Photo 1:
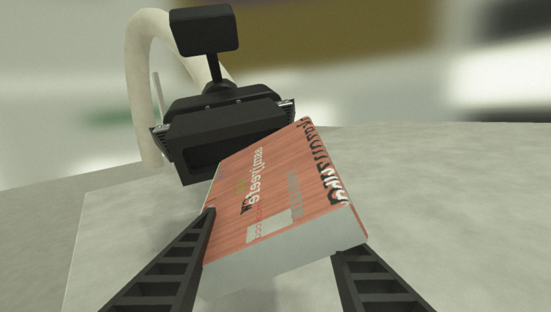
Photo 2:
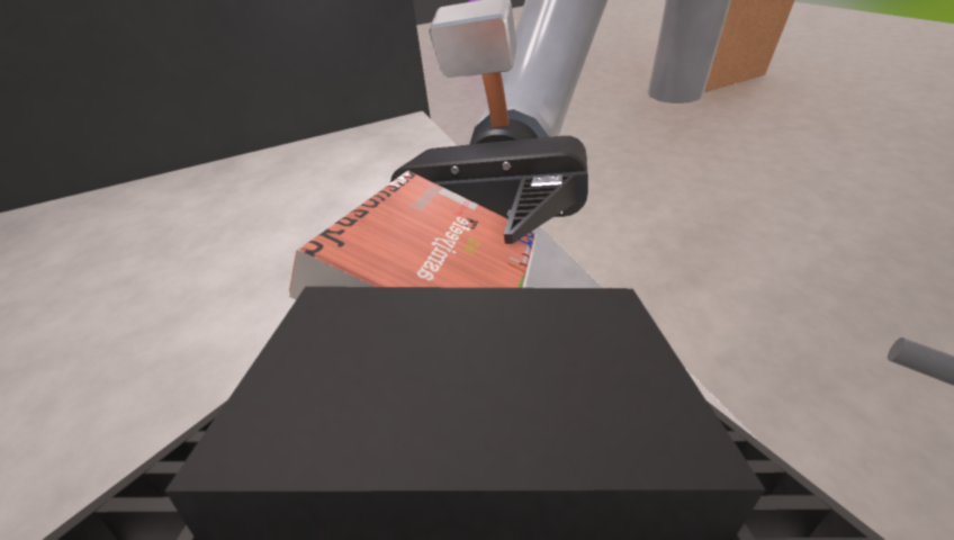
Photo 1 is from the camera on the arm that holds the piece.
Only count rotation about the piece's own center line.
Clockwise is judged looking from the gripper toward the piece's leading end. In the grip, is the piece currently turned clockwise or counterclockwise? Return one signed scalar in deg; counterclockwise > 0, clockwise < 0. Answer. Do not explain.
30

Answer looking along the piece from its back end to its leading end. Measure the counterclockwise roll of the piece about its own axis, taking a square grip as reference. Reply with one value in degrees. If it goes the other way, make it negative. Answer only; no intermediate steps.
30

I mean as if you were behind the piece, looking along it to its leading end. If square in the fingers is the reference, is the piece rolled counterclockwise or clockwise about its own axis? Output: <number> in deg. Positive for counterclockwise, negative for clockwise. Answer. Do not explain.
30
